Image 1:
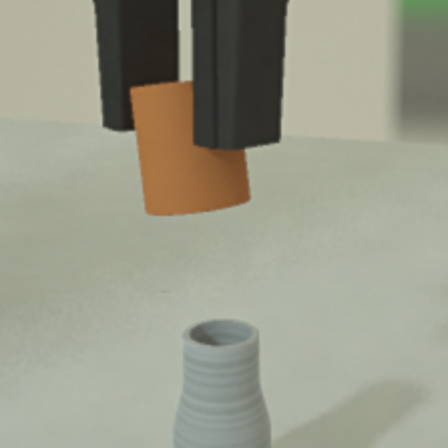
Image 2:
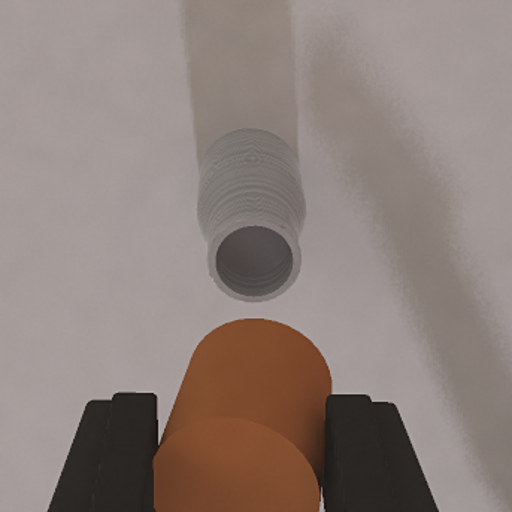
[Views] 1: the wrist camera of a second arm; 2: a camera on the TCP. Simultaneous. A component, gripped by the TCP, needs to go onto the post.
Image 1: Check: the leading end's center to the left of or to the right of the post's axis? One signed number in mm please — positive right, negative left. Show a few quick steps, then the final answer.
Leading end at (198, 206), post at (220, 332)
Gap along the axis ≈ 30.7 mm
Pushed straight on, it lands at (200, 341)
Its miss has a component of 20.4 px left
Scale that way ≈ 4.45 px/mm
Offset = 20.4 / 4.45 = 4.6 mm
=> -4.6
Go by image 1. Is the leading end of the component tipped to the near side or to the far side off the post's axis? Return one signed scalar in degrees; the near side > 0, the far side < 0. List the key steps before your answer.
If it were straight, the component would be seen about 76° from end-on
It's seen about 83° from end-on
Its tail end leans 83 - 76 = 7° to the far side, so its leading end points to the near side
=> 7
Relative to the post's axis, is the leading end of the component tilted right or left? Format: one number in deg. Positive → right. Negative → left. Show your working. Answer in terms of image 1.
Leading end at (198, 206)
20 mm back along its center line: (187, 114)
If it were straight, that would be at (197, 114)
The difference has a component of 9.8 px left
At about 4.68 px/mm, that's 9.8 / 4.68 = 2.1 mm
Its tail end leans asin(2.1 / 20) = 6° that way, so its leading end points right
=> 6
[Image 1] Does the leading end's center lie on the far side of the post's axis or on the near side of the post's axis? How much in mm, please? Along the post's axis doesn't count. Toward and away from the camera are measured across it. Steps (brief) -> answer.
Image 1: leading end at (198, 206), post at (220, 332)
Image 2: leading end at (259, 382), post at (254, 261)
Let g be the gap along the axis, d the offset away from image 1's camera, and s the offset to the right in image 1
s ≈ -4.6 mm
In image 1 it looks 26.7 mm out along the axis: 0.92 g + 0.38 d = 26.7
In image 2 it looks 18.9 mm out along the axis: 0.43 g - 0.64 d - 0.64 s = 18.9
Solving: g = 30.8 mm, d = -4.3 mm
=> Near side, 4.3 mm
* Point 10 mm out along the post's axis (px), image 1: (220, 290)
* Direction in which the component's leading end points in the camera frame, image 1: [0.12, 0.99, 0.04]
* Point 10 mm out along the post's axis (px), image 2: (255, 286)
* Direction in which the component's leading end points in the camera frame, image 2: [0.17, -0.29, 0.94]
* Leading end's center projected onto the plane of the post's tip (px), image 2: (254, 291)
